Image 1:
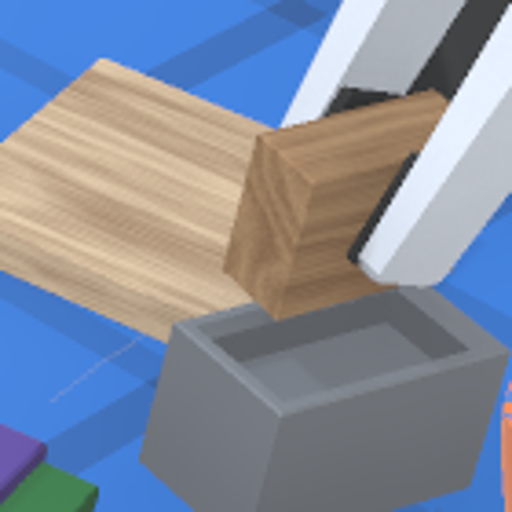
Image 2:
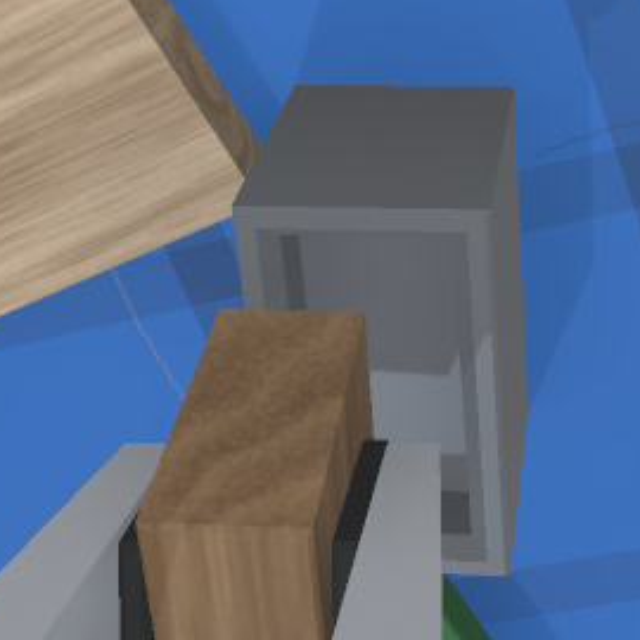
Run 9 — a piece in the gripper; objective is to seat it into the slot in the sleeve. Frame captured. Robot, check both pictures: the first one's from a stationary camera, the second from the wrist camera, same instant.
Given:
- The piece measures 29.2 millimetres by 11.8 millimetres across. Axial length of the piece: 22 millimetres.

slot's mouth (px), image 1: (343, 335)
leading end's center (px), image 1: (336, 272)
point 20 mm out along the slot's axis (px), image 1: (378, 208)
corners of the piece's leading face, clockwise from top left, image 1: (221, 271), (394, 224), (450, 274), (276, 322)
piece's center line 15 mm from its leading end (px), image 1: (362, 180)
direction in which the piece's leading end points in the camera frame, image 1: [-0.09, 0.80, 0.59]
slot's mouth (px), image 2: (376, 402)
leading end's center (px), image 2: (306, 448)
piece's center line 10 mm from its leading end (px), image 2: (281, 544)
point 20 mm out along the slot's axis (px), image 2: (327, 583)
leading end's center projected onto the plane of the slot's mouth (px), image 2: (324, 394)
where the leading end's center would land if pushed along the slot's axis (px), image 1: (324, 315)
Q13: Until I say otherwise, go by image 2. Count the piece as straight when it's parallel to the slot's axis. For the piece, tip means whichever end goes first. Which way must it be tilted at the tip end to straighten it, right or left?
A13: right
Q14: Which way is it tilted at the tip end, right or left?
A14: left
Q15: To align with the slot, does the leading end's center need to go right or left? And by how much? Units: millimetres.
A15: 4.6 mm right
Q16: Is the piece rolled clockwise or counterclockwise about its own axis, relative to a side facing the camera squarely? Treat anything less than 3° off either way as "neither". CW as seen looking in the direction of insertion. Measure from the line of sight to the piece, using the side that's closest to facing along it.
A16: counterclockwise
